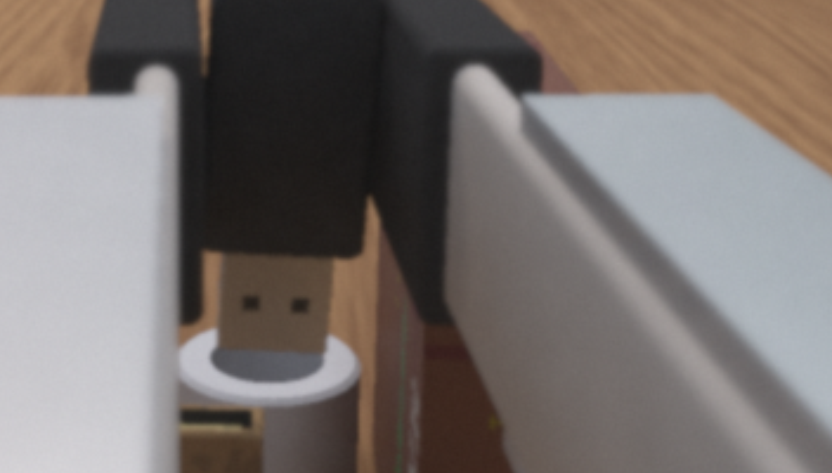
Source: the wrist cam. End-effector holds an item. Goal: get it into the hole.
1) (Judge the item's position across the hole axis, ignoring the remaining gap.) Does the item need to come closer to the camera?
No.
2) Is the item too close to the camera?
Yes.
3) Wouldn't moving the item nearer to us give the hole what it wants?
No
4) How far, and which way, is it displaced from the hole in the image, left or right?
8 mm right
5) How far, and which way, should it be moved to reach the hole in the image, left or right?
8 mm left
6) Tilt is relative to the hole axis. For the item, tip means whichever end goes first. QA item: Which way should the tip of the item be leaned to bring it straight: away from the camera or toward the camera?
The tip should be leaned 2.3° toward the camera.
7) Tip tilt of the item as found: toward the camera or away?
As found, the tip is tilted 2.3° away from the camera.
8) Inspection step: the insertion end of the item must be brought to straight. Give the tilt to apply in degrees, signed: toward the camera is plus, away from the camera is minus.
2.3°
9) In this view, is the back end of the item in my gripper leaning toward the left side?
No
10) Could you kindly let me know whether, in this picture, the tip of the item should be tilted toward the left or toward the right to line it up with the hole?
The tip should be tilted toward the right.
